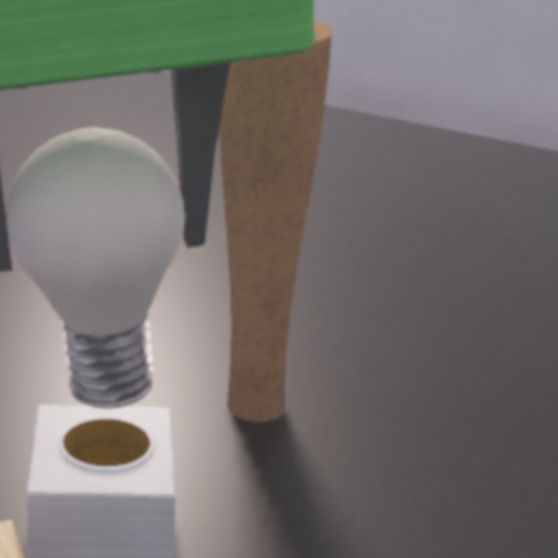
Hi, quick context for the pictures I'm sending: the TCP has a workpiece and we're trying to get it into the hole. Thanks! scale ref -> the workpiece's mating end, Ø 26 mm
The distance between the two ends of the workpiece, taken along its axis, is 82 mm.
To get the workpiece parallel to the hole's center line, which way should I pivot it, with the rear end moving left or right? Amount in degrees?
right, 5.0°

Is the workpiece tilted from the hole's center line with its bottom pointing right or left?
right

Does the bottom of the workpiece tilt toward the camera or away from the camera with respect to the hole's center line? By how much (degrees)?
away, 2.1°

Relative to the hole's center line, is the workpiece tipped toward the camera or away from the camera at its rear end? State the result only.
toward
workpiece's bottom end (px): [111, 387]
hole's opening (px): [106, 441]
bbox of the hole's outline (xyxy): [62, 418, 150, 467]
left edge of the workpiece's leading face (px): [72, 389]
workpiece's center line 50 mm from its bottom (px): [97, 238]
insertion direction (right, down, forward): [0.00, 0.94, 0.35]
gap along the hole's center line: 19.0 mm
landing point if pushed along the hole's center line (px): [111, 441]
